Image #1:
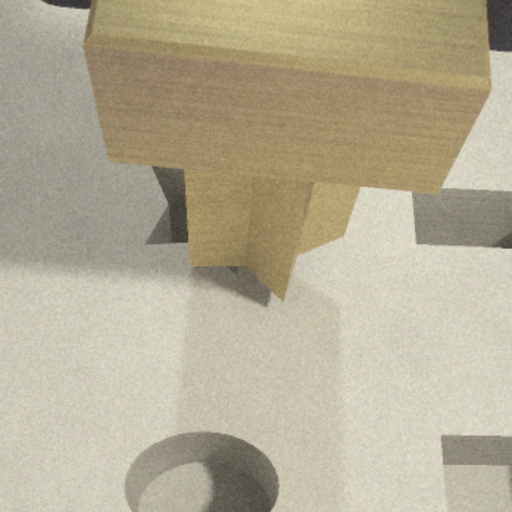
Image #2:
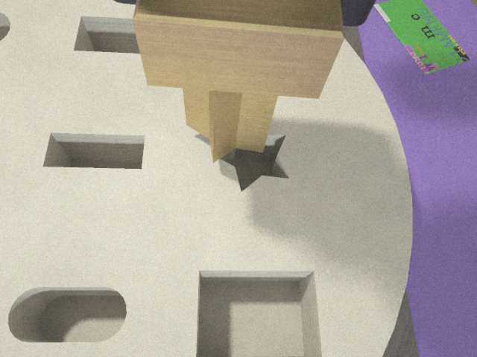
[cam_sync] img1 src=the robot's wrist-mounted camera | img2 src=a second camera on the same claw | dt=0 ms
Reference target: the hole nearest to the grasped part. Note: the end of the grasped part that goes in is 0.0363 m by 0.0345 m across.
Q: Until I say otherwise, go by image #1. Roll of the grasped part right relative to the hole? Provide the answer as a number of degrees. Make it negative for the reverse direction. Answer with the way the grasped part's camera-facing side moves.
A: -3
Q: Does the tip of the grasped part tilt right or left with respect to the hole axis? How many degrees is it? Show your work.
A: Tip at (262, 228)
50 mm back along its center line: (281, 75)
If it were straight, that would be at (279, 69)
The difference has a component of 2.3 px right
At about 6.0 px/mm, that's 2.3 / 6.0 = 0.4 mm
Its rear end leans asin(0.4 / 50) = 0° that way
=> 0°
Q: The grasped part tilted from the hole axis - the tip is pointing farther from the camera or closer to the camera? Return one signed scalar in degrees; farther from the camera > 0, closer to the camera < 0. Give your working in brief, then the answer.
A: Tip at (262, 228)
50 mm back along its center line: (281, 75)
If it were straight, that would be at (279, 69)
The difference has a component of 5.2 px closer to the camera
At about 4.7 px/mm, that's 5.2 / 4.7 = 1.1 mm
Its rear end leans asin(1.1 / 50) = 1° that way, so its tip points farther from the camera
=> 1
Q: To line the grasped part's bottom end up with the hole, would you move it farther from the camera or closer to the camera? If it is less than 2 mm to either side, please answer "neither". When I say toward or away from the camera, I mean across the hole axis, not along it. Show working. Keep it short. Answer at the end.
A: Image #1: tip at (262, 228), hole at (212, 206)
Image #2: tip at (229, 128), hole at (253, 155)
Let g be the gap along the axis, d the offset away from image #1's camera, and s the offset to the right in image #1
s ≈ 11.8 mm
In image #1 it looks -5.0 mm out along the axis: 0.55 g + 0.84 d - 0.05 s = -5.0
In image #2 it looks 8.9 mm out along the axis: 0.48 g - 0.86 d - 0.2 s = 8.9
Solving: g = 6.5 mm, d = -9.5 mm
=> Farther
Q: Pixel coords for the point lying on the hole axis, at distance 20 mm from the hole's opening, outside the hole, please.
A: (212, 154)
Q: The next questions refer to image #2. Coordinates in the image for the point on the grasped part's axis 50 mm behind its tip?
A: (236, 44)
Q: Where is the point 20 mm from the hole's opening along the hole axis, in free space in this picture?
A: (259, 132)
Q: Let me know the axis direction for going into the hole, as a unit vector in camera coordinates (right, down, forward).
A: [-0.08, 0.41, 0.91]
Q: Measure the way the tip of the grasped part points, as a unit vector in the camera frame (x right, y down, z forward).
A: [-0.07, 0.43, 0.90]
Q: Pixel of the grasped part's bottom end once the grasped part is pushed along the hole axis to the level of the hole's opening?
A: (228, 135)
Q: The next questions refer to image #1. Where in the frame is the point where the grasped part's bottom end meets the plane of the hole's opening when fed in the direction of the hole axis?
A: (260, 243)
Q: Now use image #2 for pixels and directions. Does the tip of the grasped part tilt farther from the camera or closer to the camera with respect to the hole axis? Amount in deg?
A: Closer, 1°
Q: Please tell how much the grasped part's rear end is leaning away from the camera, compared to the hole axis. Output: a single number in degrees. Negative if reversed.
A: 1
